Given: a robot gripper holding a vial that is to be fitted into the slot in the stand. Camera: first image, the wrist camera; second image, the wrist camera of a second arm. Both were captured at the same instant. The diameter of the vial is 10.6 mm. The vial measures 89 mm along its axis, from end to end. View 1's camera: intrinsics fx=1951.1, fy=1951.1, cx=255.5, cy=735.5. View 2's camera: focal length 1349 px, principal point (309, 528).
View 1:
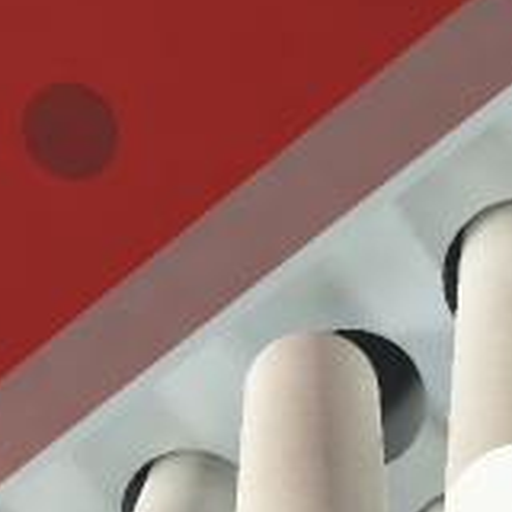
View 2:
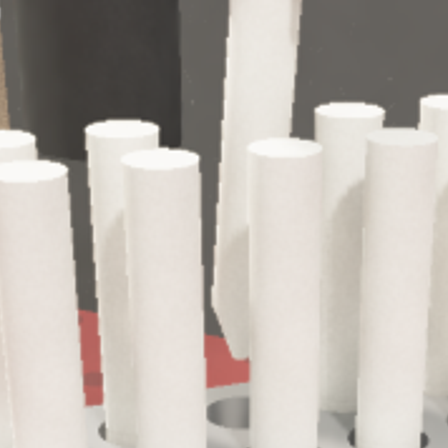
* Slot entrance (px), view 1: (350, 402)
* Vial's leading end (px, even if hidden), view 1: (311, 352)
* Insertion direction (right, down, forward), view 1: [0.11, -0.51, 0.85]
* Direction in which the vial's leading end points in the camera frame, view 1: [0.02, -0.52, 0.85]
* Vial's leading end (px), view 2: (239, 356)
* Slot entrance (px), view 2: (243, 412)
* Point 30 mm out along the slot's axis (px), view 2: (241, 242)
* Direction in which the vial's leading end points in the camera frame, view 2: [-0.09, 0.85, 0.52]
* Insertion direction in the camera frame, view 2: [-0.01, 0.87, 0.49]
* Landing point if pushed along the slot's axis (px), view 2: (240, 394)
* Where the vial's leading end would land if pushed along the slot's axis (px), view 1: (318, 323)

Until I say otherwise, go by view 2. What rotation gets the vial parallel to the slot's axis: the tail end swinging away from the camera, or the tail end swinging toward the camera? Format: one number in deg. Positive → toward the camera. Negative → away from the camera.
-2.0

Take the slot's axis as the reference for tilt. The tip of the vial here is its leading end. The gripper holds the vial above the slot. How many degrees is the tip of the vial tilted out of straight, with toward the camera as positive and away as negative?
-2.0°

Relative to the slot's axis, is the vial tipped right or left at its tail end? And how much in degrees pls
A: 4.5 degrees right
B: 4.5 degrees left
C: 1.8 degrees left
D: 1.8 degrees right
A

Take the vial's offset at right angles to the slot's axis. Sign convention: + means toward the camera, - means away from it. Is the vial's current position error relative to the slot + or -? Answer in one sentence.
The error is -.

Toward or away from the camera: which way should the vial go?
Toward the camera

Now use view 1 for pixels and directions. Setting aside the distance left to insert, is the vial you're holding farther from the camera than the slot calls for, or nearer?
Nearer
